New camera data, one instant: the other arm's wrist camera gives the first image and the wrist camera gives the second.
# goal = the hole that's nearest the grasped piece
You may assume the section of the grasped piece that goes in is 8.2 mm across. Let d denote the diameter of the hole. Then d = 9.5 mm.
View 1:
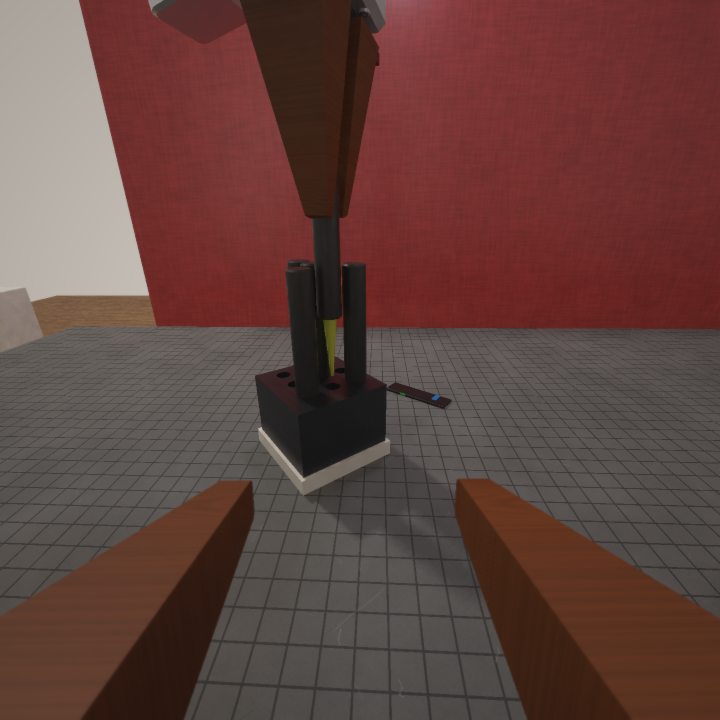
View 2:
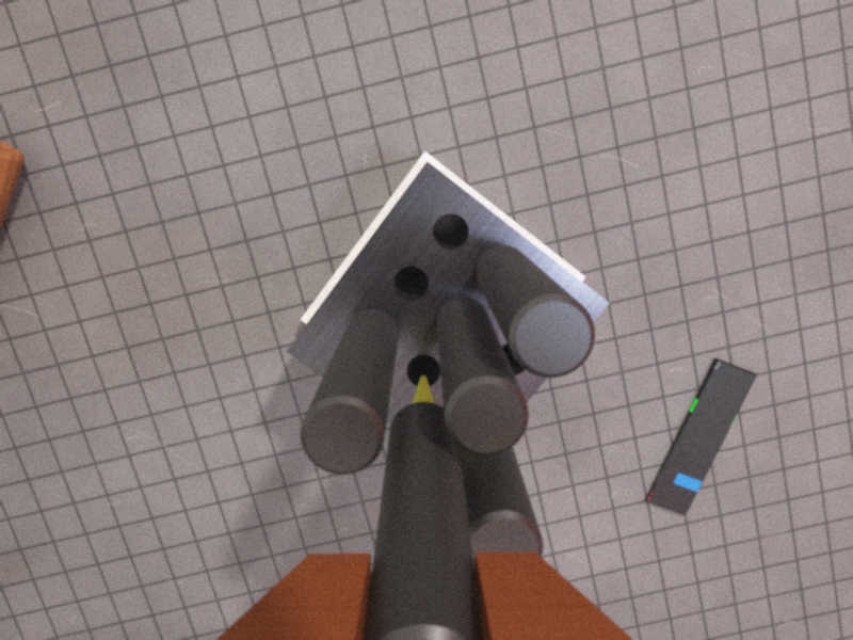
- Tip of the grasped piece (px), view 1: (332, 375)
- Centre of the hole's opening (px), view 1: (332, 386)
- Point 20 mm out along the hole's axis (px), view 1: (331, 356)
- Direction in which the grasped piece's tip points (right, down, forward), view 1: [0.01, 0.93, 0.38]
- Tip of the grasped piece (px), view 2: (423, 378)
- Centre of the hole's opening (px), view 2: (423, 371)
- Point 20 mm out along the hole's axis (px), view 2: (423, 394)
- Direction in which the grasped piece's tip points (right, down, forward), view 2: [-0.01, -0.22, 0.98]
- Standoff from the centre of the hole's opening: 7.4 mm
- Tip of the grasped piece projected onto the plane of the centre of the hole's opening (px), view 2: (423, 370)
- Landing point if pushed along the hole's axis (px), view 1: (332, 386)
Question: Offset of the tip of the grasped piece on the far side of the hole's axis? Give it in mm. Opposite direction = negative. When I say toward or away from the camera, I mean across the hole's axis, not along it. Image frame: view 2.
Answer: -0.2
